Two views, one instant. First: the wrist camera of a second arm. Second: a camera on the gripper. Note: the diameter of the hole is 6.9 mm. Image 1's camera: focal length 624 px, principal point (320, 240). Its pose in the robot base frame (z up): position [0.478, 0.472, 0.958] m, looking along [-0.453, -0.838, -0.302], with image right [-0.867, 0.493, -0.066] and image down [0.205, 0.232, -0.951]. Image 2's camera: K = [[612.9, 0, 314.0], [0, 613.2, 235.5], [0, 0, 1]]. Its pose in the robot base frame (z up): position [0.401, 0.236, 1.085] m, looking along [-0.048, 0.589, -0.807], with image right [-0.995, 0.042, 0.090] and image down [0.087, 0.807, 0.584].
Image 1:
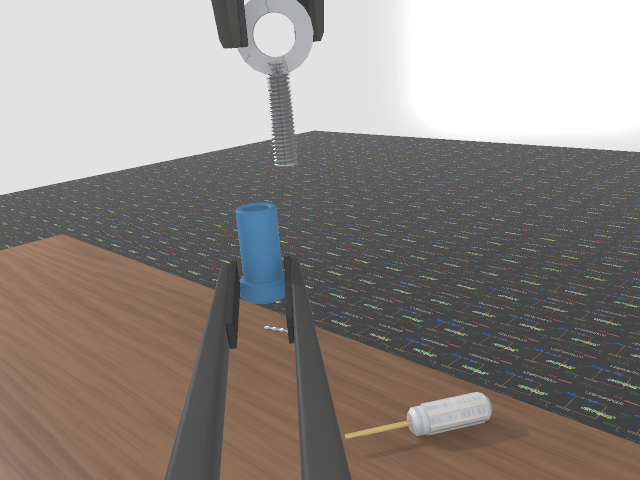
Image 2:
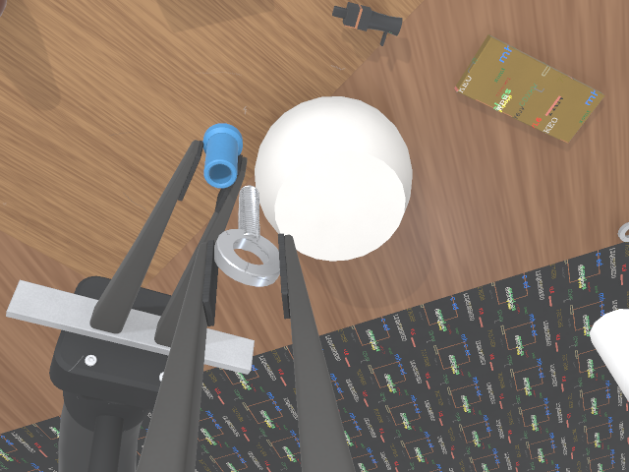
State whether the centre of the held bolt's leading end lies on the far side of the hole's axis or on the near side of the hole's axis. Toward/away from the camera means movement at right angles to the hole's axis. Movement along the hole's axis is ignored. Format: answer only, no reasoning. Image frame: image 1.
Far side

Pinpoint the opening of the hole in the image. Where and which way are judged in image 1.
(255, 207)

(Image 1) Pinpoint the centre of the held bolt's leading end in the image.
(286, 164)

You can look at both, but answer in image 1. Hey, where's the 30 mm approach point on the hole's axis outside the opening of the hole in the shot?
(242, 84)

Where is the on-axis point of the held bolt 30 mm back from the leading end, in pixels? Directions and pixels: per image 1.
(274, 38)

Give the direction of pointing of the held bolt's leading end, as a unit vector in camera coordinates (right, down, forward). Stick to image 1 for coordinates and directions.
[0.07, 0.95, 0.30]

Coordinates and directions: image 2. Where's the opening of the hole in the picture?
(220, 174)

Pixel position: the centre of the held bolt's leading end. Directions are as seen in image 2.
(249, 193)

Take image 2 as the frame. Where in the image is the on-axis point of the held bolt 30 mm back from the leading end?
(248, 254)

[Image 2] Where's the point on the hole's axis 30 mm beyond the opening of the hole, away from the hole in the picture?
(215, 230)

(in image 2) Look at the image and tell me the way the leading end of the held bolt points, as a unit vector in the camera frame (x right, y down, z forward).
[-0.08, -0.58, 0.81]

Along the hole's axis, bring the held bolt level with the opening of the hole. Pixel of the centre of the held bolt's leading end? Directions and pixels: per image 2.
(249, 176)

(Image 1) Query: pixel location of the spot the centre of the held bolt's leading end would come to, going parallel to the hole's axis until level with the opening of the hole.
(289, 202)

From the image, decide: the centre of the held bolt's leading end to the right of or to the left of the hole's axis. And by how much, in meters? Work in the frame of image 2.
Right, 0.0089 m
